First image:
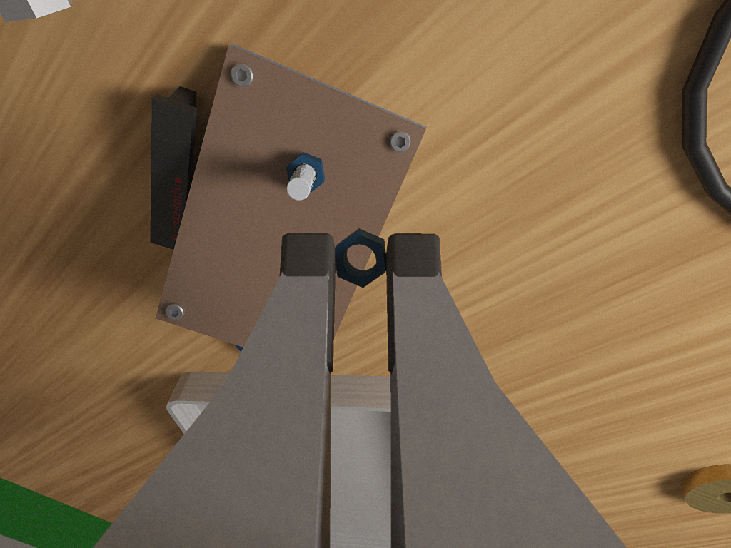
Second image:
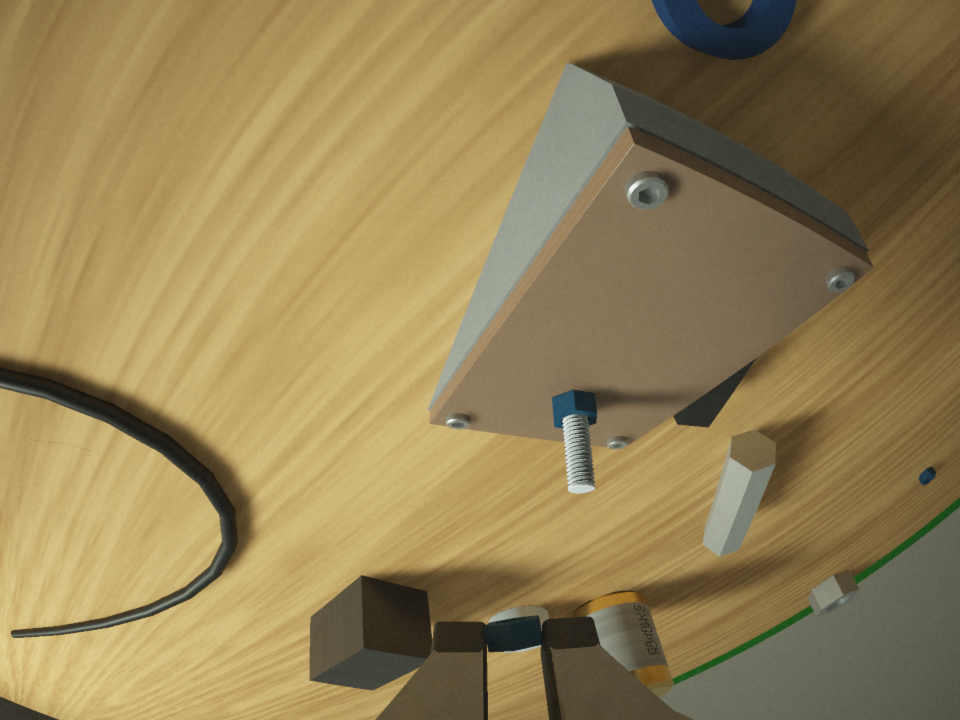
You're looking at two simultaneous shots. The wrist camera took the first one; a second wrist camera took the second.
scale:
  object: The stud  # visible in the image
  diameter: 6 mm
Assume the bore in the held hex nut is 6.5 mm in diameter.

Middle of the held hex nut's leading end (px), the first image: [362, 254]
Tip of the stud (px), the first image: [298, 189]
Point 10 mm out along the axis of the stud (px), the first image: [293, 199]
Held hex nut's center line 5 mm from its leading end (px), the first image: [359, 260]
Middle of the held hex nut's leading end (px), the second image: [512, 620]
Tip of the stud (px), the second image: [582, 489]
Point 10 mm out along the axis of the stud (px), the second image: [585, 535]
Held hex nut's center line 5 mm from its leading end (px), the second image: [516, 646]
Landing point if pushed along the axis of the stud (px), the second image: [507, 482]
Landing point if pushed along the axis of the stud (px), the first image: [362, 215]

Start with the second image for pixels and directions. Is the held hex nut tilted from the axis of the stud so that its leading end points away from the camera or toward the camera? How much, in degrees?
Toward, 8°

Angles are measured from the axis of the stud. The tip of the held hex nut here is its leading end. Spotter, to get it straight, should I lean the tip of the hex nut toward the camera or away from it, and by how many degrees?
Away from the camera, 8°

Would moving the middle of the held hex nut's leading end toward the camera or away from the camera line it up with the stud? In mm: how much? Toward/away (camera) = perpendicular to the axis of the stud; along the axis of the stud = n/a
Away, 9 mm

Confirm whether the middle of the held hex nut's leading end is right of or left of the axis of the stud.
Left

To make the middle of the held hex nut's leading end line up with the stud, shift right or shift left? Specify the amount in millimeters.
Right, 15 mm

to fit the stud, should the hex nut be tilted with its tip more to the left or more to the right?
right

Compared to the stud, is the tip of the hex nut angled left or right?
Left.

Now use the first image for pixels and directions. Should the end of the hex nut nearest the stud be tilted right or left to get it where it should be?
left

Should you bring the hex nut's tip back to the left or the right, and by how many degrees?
The left, 9°
